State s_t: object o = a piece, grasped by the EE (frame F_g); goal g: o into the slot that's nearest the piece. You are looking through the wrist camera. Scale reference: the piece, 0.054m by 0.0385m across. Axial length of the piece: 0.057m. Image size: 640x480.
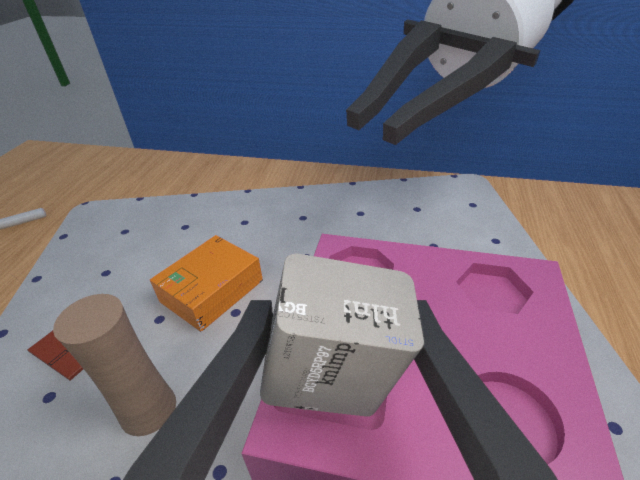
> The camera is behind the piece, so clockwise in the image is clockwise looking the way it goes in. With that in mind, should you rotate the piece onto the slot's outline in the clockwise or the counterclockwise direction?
Rotate it in the clockwise direction.
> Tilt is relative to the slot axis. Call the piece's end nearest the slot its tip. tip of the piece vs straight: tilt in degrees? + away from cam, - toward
+4°
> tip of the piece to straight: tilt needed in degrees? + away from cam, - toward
-4°
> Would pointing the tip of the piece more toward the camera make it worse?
No
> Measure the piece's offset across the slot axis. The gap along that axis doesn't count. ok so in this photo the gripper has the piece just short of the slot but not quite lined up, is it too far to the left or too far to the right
too far to the left
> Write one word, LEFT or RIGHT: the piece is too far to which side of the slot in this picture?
LEFT
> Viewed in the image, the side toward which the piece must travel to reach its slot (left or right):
Right
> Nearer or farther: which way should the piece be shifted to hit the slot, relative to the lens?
Farther
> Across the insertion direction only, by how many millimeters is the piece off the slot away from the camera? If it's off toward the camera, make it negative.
-4.6 mm
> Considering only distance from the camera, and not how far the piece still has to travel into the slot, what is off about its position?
It is too close to the camera
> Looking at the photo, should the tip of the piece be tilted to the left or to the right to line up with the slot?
To the right.
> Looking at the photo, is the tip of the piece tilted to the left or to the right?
To the left.
